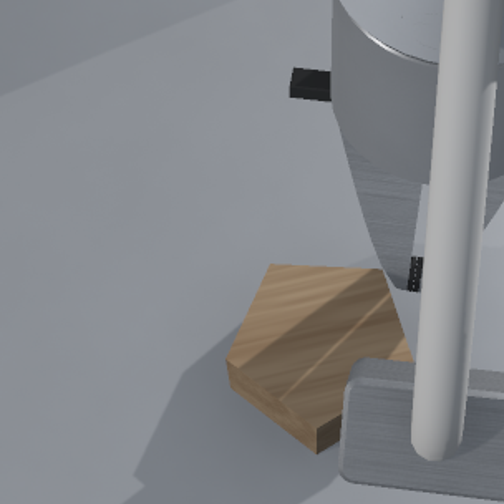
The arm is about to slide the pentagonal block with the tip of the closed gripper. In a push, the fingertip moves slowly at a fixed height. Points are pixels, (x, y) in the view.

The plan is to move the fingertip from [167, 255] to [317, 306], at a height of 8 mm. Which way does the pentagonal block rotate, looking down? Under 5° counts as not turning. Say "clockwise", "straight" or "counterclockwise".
clockwise
